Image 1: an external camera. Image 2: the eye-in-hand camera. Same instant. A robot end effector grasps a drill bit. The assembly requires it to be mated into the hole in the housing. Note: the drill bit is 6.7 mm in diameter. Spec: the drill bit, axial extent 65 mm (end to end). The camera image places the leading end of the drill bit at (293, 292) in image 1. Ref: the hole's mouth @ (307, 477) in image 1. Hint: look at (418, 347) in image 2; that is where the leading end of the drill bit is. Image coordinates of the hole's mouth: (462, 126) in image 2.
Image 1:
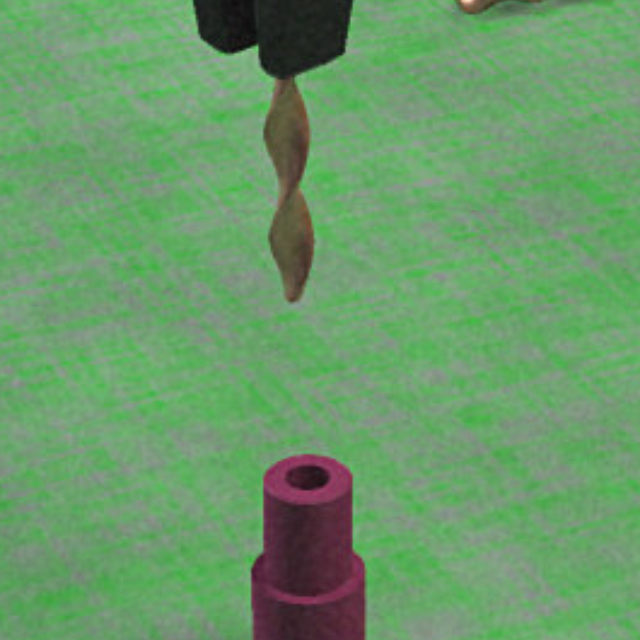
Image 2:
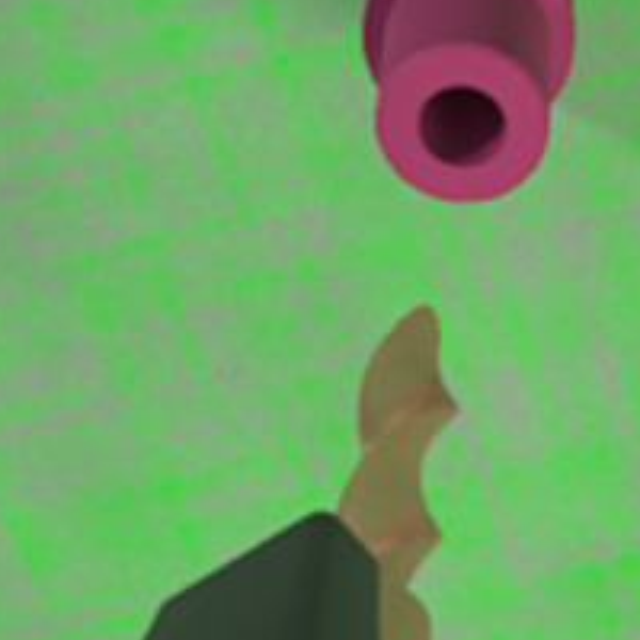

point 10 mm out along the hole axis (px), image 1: (307, 421)
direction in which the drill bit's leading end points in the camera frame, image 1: [-0.01, 0.90, 0.43]
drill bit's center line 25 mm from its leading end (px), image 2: (389, 530)
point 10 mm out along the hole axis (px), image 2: (458, 181)
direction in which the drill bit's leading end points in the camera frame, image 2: [-0.08, -0.50, 0.86]
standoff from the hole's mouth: 33.3 mm
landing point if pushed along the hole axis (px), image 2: (436, 143)
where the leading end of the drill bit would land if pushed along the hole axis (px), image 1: (295, 483)
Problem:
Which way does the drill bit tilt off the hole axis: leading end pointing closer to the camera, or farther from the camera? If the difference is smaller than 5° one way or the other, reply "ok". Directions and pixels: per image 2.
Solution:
ok
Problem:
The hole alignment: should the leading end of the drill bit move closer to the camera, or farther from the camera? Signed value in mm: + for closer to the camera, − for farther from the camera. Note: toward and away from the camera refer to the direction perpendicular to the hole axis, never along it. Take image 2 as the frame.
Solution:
1.6
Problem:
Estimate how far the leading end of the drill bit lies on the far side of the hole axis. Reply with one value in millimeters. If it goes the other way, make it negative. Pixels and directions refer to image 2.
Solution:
1.6
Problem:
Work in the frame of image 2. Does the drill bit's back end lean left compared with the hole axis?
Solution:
yes
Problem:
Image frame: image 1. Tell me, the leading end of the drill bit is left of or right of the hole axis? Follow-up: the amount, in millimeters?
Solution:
left, 1.8 mm
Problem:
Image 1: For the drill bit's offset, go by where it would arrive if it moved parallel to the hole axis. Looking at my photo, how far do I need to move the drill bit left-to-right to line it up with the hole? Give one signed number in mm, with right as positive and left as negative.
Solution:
+1.8 mm
